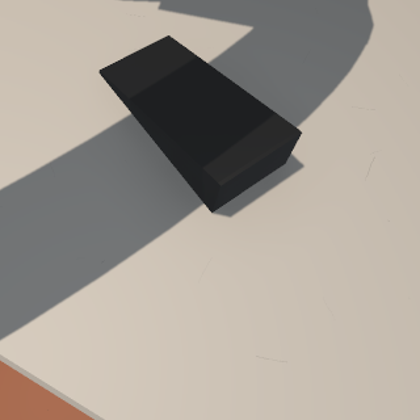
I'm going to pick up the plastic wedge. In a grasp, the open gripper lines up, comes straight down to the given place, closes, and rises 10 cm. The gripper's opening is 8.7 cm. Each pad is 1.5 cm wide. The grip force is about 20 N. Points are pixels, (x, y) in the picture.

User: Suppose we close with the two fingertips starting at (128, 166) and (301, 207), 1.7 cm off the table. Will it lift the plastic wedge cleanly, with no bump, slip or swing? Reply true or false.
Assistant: false
